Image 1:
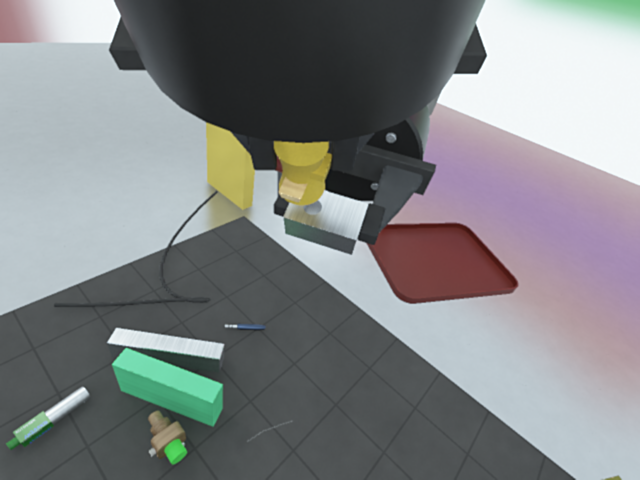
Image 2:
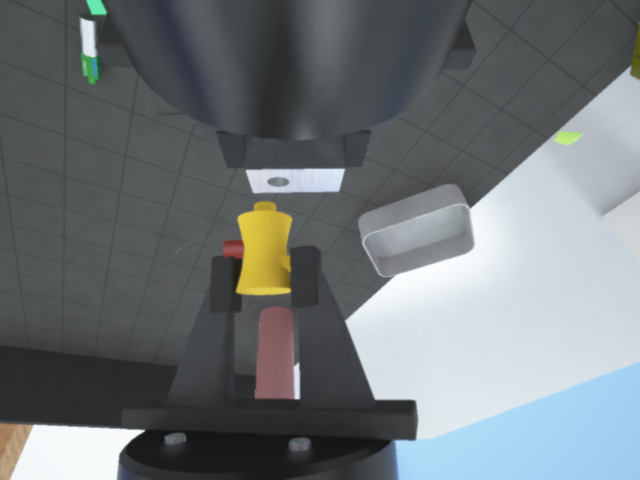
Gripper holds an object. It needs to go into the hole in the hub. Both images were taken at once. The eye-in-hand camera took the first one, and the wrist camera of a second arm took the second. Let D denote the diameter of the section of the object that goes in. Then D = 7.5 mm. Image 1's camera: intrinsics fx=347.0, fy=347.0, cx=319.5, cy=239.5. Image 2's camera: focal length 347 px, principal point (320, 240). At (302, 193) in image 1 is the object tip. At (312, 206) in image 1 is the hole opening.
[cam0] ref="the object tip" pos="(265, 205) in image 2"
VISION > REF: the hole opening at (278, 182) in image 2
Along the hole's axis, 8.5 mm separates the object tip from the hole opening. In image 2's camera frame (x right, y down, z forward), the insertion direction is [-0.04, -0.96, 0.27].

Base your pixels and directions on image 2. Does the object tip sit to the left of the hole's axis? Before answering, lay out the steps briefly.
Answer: Tip at (265, 205), hole at (278, 182)
Gap along the axis ≈ 8.5 mm
Pushed straight in, it lands at (265, 182)
Its miss has a component of 13.2 px to the left
Scale that way ≈ 2.86 px/mm
Offset = 13.2 / 2.86 = 4.6 mm
Answer: yes
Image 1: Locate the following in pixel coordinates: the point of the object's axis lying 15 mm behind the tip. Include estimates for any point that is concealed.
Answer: (301, 170)
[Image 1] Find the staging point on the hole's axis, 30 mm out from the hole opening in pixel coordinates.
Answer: (314, 162)
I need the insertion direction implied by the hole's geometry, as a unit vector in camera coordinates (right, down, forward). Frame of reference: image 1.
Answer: [-0.04, 0.43, 0.90]
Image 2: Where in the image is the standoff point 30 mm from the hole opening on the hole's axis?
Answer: (279, 265)
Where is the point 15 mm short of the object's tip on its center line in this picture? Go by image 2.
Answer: (265, 247)
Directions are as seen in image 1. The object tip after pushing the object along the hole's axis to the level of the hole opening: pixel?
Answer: (302, 203)
